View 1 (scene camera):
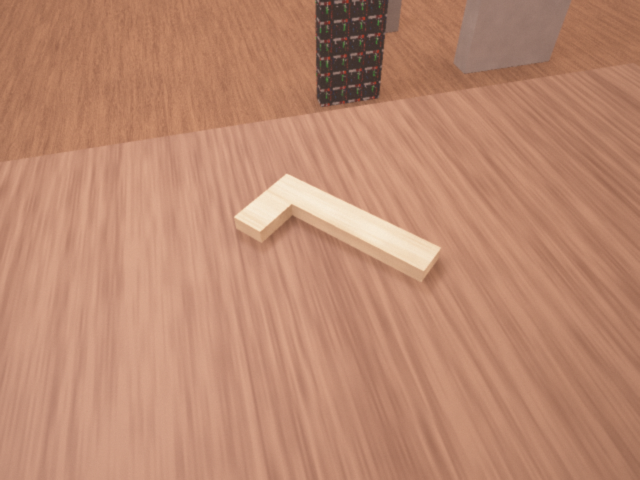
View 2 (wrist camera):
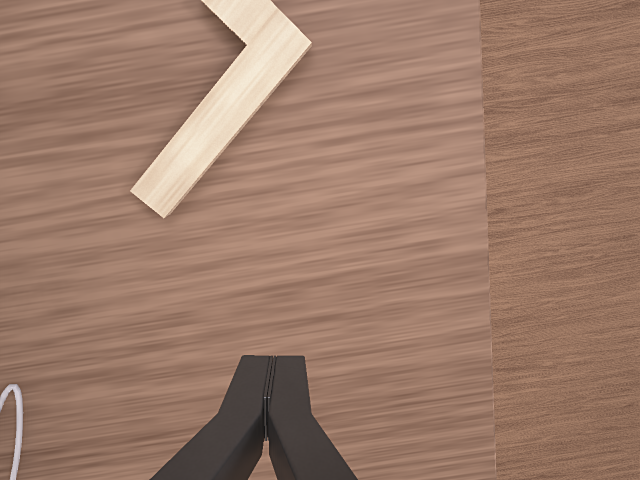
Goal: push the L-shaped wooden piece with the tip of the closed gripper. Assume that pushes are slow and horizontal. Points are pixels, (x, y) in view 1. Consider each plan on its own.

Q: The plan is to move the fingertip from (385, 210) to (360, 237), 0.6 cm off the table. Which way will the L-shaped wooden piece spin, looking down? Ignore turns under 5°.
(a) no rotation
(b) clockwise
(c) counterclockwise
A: b

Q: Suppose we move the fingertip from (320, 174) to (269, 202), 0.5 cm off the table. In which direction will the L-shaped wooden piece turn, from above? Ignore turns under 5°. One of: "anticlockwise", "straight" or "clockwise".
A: anticlockwise

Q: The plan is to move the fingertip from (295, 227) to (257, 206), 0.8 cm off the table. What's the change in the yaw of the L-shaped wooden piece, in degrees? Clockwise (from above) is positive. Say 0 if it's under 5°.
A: 10

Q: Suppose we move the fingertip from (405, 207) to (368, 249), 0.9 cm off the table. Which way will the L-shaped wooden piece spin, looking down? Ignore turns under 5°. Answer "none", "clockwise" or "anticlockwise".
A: clockwise

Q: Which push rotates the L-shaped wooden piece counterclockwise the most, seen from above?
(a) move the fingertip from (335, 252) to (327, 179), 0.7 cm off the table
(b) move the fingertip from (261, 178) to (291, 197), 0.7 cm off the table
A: (a)

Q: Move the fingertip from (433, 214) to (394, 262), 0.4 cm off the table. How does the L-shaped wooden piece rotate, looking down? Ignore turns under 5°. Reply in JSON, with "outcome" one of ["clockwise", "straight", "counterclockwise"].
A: {"outcome": "clockwise"}
